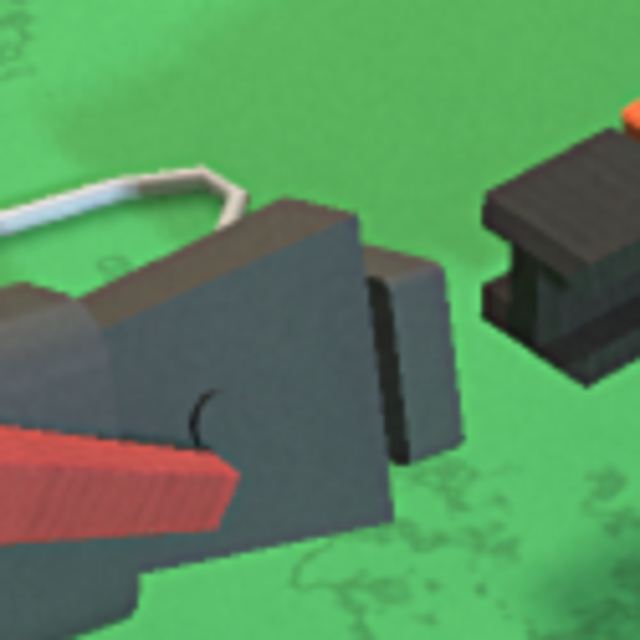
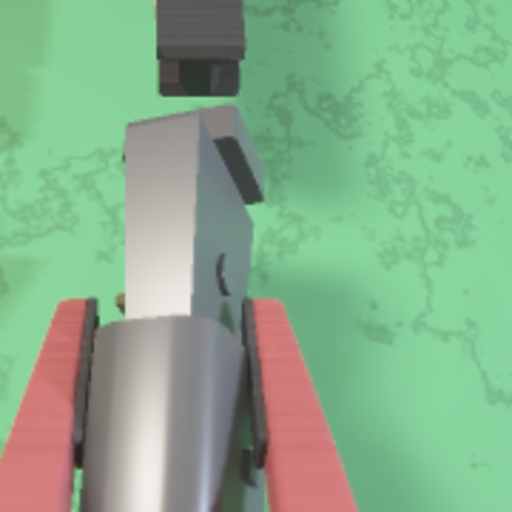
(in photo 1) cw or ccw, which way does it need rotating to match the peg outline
cw
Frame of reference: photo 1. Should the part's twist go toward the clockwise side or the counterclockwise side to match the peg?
clockwise
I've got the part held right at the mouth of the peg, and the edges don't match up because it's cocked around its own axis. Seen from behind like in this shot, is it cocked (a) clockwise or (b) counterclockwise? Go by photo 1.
b
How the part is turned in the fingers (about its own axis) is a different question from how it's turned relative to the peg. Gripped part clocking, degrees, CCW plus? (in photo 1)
+20°
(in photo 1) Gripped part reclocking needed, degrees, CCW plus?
-20°
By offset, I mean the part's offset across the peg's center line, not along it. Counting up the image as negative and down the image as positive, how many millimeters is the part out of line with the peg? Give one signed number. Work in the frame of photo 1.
-2.8 mm
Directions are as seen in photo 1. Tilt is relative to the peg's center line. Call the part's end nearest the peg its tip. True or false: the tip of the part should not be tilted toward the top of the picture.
False
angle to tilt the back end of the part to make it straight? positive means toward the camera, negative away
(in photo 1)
-3°
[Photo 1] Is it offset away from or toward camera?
Toward
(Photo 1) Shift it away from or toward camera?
Away
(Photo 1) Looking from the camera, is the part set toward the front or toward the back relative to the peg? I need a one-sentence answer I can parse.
It is set toward the front.
